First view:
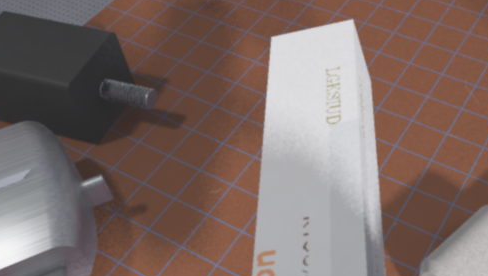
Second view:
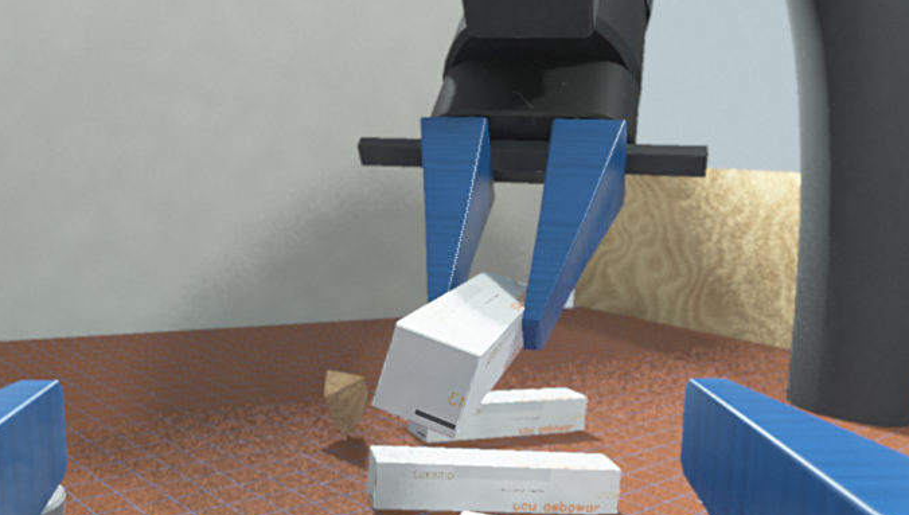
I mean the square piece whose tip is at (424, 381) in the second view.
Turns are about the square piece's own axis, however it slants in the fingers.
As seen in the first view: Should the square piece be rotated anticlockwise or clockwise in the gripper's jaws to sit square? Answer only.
clockwise
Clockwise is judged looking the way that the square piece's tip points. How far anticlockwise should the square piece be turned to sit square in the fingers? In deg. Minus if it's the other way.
-15
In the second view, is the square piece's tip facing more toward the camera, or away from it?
toward
